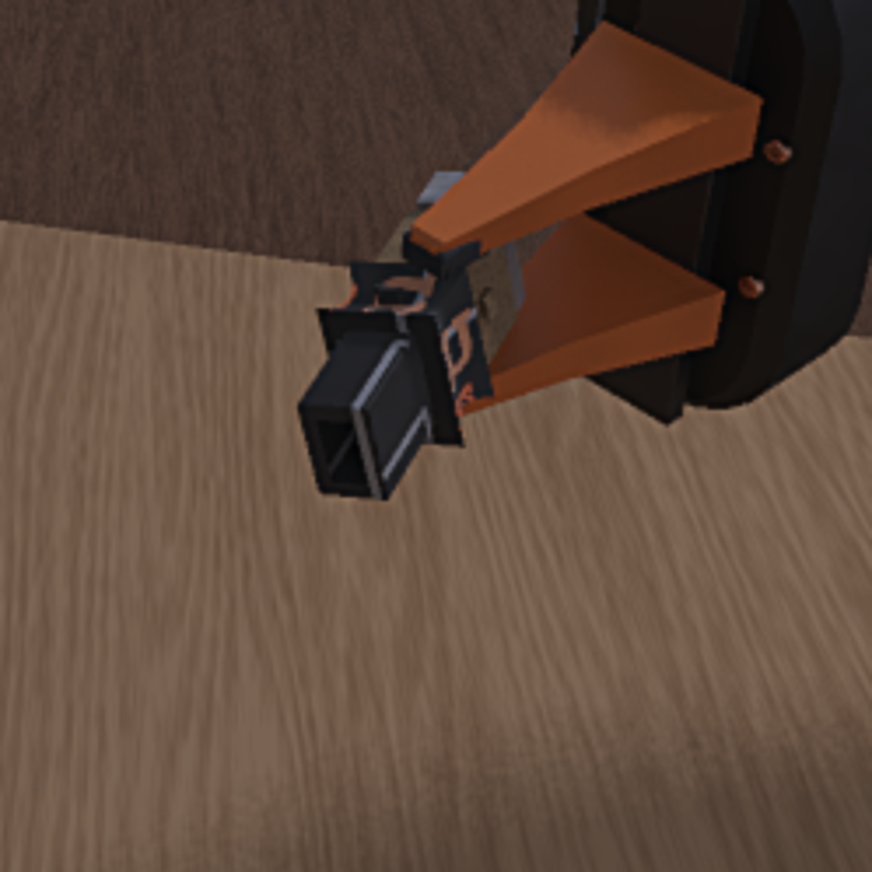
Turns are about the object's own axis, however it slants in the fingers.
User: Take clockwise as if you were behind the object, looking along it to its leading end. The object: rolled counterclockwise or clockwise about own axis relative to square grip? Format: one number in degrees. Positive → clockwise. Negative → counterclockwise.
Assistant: +16.6

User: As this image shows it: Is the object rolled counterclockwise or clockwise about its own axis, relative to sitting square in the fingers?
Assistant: Counterclockwise

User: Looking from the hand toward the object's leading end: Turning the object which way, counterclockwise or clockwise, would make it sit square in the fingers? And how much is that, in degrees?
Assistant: Counterclockwise, 16.6°

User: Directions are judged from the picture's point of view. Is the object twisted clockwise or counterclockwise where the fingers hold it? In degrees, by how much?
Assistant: Counterclockwise, 16.6°
